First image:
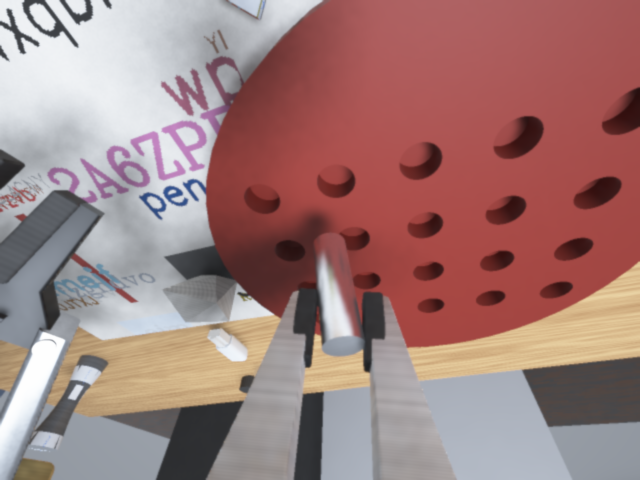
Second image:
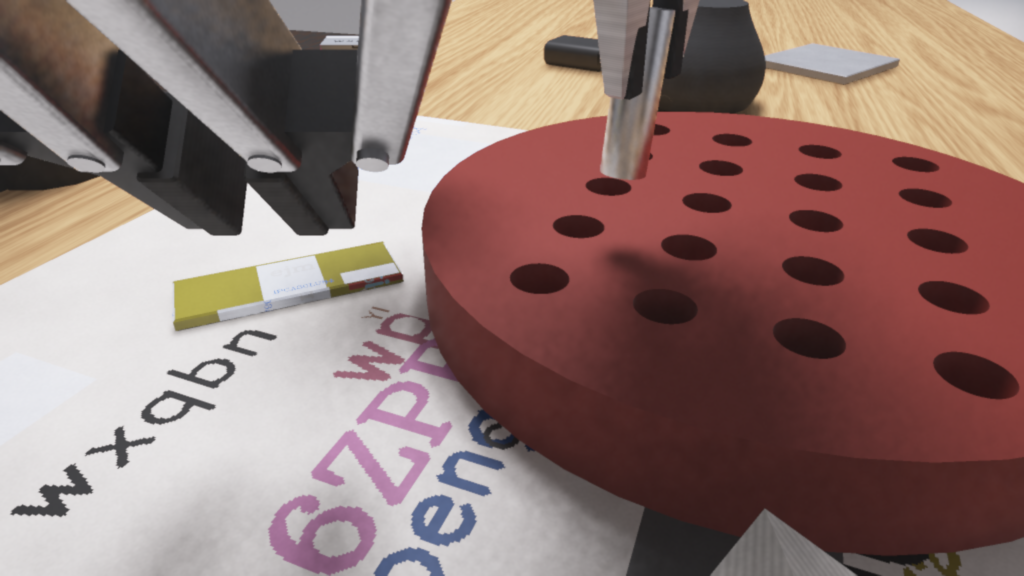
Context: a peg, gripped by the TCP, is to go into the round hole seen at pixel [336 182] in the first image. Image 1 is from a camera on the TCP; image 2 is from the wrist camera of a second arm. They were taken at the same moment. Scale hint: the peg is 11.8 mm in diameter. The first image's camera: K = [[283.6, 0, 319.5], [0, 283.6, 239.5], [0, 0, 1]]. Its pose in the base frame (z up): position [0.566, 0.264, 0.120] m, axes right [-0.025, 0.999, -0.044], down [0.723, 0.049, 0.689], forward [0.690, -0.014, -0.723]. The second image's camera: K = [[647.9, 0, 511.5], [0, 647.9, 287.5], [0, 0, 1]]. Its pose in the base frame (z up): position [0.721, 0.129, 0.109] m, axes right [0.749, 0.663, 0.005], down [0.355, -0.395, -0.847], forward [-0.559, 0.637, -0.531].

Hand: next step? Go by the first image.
Swing the peg's rear end 6.9° to the left, pivoting on its tip. Shift the peg 2 mm to the right and 14 mm nearer to the camera. Then guide it straight in.
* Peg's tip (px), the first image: x=329, y=244
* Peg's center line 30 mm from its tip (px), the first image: x=339, y=317
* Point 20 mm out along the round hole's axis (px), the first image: x=335, y=214
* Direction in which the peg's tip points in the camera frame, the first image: [-0.08, -0.69, 0.72]
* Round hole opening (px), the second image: x=578, y=226
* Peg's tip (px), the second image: x=622, y=172
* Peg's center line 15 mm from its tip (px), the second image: x=632, y=113
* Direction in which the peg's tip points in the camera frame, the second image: [-0.08, 0.89, 0.45]
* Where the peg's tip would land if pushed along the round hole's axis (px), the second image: x=615, y=243
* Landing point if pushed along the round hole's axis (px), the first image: x=330, y=210
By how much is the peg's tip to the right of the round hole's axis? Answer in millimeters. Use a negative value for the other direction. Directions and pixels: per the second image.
11
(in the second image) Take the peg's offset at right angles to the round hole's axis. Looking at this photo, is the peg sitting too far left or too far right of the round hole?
It's sitting too far right.
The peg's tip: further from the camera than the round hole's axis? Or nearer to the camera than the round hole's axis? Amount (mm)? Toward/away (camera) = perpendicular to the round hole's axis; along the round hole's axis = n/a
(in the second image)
Nearer, 9 mm
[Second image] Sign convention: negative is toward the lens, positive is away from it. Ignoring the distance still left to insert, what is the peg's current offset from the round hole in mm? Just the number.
-9
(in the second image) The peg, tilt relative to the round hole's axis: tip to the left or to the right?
Left
